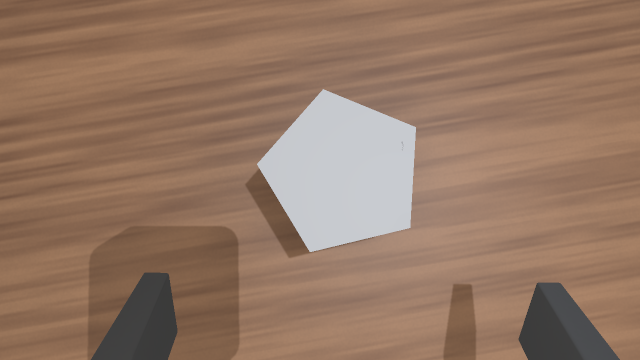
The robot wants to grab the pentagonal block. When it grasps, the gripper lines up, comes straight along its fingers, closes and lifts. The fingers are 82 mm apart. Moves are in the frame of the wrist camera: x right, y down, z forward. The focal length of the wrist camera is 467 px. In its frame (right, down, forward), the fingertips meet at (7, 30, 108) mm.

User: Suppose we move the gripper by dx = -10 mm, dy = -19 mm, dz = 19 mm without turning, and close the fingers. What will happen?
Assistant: It's held firmly, and lifts cleanly.

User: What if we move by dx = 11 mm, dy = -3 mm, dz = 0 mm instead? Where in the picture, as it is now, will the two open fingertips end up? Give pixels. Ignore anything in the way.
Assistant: (220, 292) and (573, 301)

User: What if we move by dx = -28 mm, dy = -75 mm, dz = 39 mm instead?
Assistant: (123, 31) and (385, 39)

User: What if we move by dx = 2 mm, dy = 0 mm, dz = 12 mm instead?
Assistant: (194, 291) and (513, 299)

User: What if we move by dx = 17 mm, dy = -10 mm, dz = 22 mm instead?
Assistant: (261, 247) and (555, 255)
